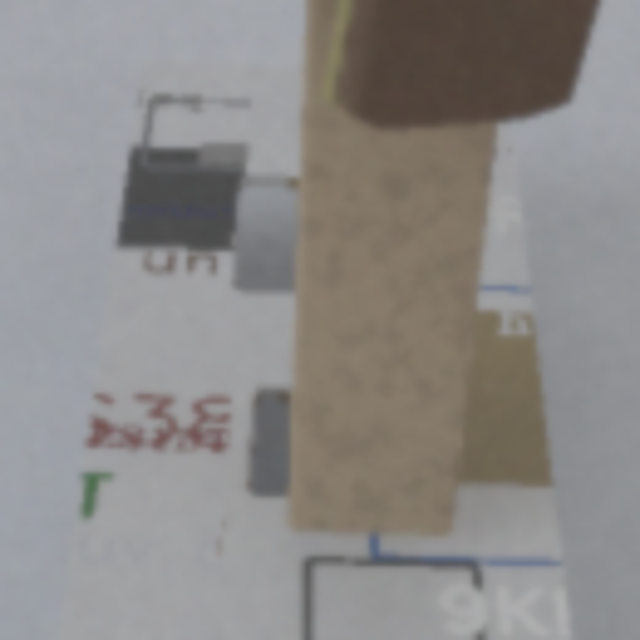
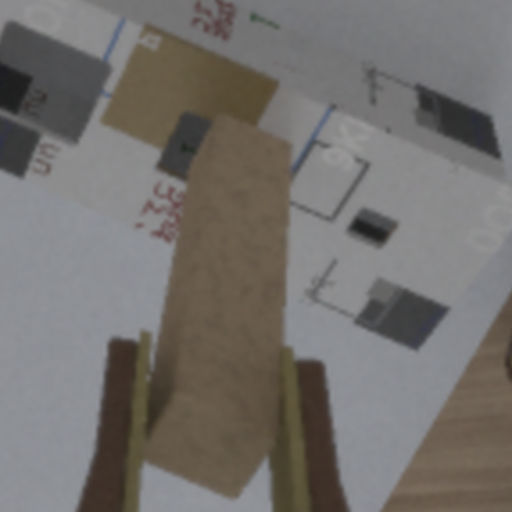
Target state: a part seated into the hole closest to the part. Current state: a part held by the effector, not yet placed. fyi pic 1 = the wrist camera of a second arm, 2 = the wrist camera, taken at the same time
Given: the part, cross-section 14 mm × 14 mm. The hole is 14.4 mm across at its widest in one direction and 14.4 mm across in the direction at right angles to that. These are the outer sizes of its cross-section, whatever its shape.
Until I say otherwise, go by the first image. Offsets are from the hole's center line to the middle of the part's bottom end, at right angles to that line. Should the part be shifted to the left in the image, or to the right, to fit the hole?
It should be shifted to the left.
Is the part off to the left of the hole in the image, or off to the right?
It's off to the right.
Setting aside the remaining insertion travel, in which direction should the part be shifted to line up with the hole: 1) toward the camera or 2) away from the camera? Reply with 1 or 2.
2
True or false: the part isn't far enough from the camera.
True
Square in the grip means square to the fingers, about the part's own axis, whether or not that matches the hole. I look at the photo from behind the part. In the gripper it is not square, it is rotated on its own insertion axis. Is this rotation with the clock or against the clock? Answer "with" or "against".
with
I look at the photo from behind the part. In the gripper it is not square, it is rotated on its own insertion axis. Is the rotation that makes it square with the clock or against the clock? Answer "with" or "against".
against
